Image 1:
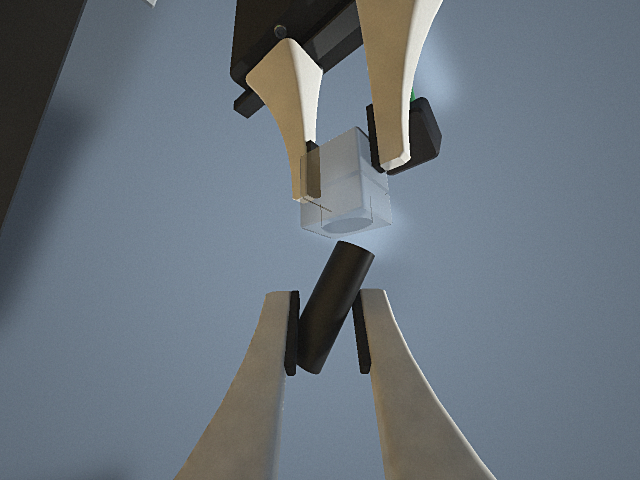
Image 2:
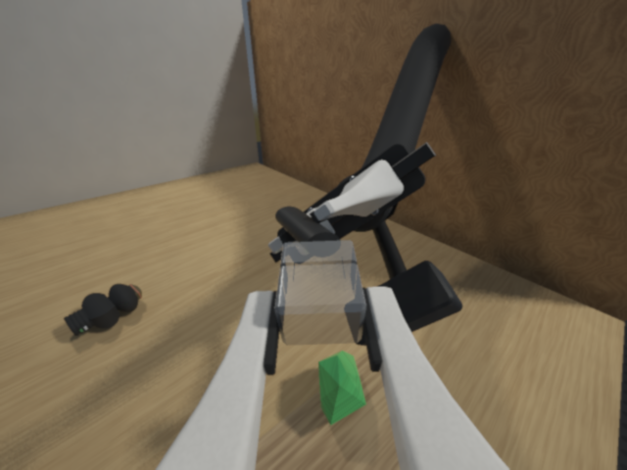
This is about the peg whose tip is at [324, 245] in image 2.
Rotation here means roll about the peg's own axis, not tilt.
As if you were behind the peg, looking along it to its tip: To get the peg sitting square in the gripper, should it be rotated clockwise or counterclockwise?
Counterclockwise
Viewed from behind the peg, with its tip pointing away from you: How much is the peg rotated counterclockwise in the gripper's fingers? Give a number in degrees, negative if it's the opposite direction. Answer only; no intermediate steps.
-27.2
